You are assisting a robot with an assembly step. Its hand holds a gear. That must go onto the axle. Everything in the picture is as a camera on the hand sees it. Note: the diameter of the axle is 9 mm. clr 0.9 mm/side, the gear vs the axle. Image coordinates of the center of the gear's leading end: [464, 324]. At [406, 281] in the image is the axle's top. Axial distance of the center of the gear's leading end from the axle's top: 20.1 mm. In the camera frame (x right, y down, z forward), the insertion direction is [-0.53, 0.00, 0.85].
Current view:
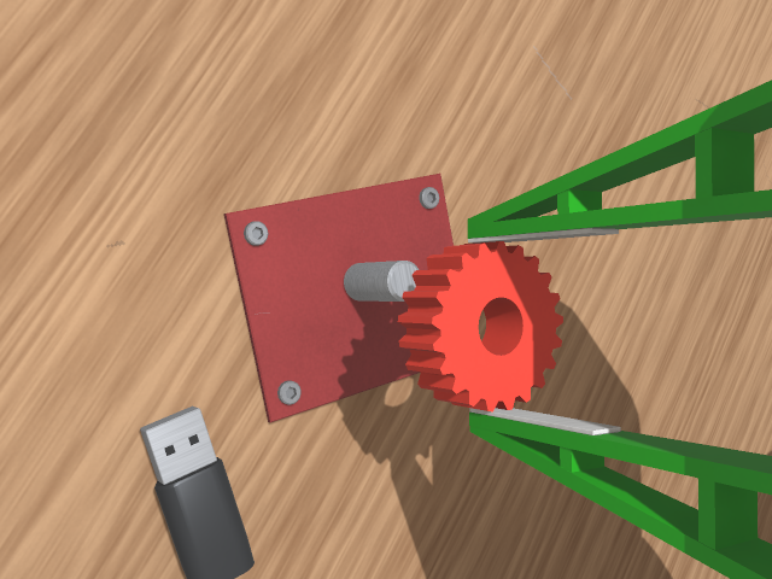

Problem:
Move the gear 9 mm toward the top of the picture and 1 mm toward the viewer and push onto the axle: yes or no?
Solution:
Yes. It's already straight, so go ahead.
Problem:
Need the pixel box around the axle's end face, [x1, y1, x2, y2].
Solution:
[391, 263, 421, 298]
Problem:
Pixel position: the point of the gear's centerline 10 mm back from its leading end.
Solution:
[498, 326]
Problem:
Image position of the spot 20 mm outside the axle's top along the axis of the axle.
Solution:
[462, 280]
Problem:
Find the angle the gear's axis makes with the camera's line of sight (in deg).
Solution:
38
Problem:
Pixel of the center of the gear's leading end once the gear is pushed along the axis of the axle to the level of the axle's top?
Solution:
[408, 321]
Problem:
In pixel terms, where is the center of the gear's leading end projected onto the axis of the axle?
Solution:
[462, 280]
